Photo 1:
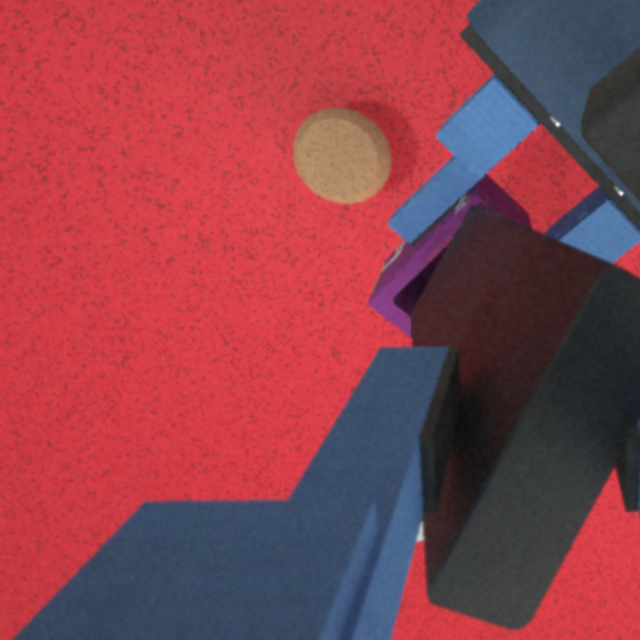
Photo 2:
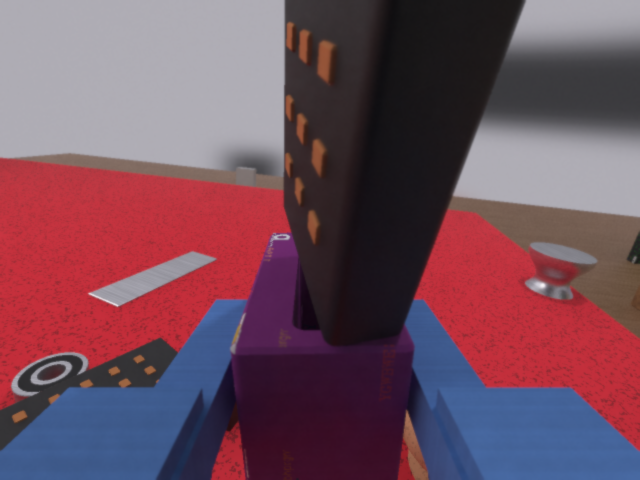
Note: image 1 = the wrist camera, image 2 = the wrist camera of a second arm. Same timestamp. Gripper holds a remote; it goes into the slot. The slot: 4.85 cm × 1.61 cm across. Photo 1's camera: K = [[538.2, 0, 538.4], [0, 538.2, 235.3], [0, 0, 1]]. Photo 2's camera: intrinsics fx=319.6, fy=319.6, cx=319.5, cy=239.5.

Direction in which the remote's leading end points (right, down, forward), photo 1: [-0.25, -0.11, 0.96]
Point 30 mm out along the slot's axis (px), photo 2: (330, 150)
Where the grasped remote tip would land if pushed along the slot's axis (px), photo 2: (330, 283)
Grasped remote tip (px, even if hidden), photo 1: (458, 270)
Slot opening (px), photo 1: (448, 272)
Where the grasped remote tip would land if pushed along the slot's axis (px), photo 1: (459, 261)

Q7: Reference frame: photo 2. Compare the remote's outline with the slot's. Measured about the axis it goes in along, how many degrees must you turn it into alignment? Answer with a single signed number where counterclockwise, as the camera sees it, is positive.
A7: -13 degrees
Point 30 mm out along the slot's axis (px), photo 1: (442, 312)
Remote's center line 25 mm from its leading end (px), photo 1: (466, 283)
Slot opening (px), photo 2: (328, 271)

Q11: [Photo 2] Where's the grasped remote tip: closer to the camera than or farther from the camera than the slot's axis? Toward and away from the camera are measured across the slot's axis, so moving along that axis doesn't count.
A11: Closer

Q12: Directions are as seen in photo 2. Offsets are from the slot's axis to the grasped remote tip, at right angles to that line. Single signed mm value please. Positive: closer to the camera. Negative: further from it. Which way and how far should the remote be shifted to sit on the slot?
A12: -6.0

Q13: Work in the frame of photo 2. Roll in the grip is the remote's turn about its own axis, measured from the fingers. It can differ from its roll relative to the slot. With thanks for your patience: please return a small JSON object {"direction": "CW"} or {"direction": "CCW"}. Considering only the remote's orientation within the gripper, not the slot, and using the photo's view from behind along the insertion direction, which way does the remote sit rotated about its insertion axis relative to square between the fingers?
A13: {"direction": "CW"}
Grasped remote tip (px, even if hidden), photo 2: (330, 255)

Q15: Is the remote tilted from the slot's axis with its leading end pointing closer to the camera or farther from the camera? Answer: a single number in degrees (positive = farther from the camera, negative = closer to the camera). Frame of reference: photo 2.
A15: 17

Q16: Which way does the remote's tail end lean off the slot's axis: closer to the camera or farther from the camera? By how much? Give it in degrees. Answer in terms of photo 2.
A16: 17 degrees closer
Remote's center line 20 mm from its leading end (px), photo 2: (340, 176)
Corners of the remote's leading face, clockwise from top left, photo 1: (472, 204), (506, 223), (444, 334), (409, 318)
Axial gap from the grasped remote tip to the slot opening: 0.0072 m

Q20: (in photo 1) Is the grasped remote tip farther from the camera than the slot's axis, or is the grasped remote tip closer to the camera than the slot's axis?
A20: Closer

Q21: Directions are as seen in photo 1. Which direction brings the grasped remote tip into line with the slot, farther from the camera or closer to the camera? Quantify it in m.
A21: 0.0050 m farther
